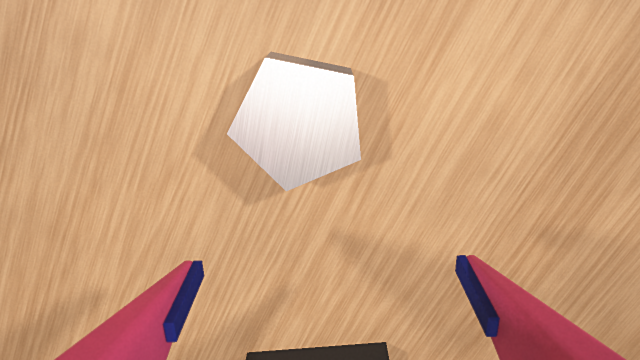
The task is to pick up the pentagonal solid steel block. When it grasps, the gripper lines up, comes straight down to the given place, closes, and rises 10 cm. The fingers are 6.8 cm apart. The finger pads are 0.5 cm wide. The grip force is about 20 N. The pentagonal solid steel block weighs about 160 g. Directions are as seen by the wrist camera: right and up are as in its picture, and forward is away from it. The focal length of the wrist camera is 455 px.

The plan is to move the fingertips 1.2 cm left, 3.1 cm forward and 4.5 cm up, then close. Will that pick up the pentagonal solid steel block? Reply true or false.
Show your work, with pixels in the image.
Open fingertips: [192, 119] and [392, 114]
Their height above the table: 0.7 cm
Way in: clear.
The fingers overlap it by 0.9 cm from their tips.
Width at the pads: 4.1 cm
Once gripped, the pads press on it about 20° from head-on.
Weight: about 160 g
Center of mass: [299, 119], 0.1 cm horizontally from the middle of where it's gripped
The pads can hold that.
Answer: true
